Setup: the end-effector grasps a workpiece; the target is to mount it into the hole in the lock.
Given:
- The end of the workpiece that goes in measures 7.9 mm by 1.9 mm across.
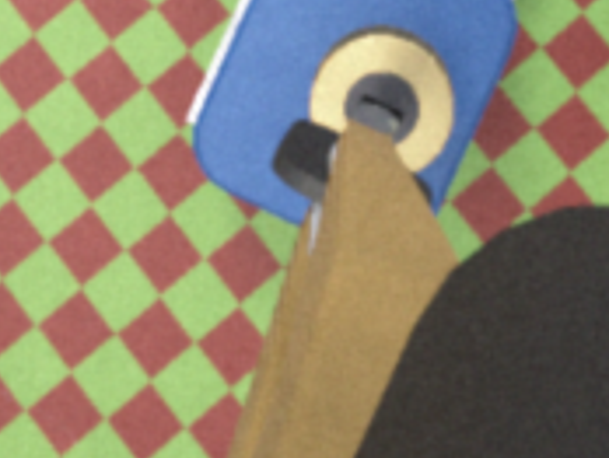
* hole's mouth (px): (381, 109)
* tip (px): (381, 113)
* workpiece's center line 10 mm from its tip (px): (374, 128)
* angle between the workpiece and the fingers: 10 degrees
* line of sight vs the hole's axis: 20 degrees
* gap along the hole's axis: 2.3 mm
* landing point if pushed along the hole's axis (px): (381, 108)
